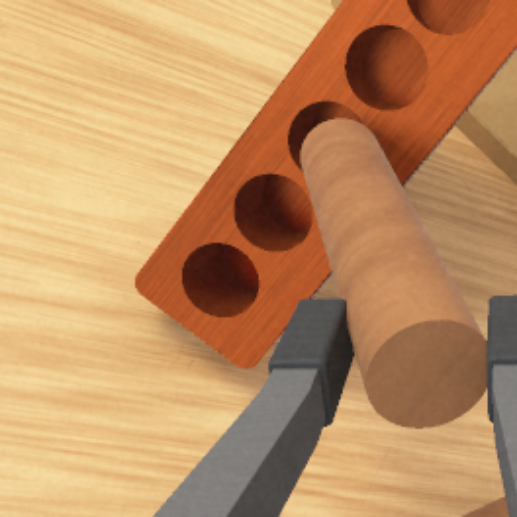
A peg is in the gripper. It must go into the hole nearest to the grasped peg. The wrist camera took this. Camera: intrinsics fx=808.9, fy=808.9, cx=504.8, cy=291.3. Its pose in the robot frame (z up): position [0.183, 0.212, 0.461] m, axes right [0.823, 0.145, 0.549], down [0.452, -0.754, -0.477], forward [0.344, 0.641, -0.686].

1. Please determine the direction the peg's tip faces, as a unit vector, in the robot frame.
[-0.19, 0.84, -0.50]
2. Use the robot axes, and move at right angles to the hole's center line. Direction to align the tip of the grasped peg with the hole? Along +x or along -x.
-x
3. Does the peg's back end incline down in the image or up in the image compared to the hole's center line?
Down
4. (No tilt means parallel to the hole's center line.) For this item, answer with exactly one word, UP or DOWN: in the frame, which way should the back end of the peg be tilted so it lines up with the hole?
UP
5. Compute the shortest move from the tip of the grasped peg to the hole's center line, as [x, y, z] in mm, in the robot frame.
[-5.3, 1.1, -0.5]
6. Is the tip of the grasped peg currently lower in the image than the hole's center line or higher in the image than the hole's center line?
Lower
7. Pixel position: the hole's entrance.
[328, 142]
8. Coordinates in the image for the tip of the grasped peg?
[341, 157]
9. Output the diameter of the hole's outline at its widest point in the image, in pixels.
84
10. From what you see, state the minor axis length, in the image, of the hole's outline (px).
79
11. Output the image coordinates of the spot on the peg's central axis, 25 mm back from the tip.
[355, 193]
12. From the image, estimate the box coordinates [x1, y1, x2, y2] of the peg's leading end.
[300, 118, 380, 193]
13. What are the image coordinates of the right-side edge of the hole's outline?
[369, 142]
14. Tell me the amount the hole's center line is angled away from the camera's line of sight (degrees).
14
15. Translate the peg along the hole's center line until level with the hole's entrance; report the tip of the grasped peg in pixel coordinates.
[345, 154]
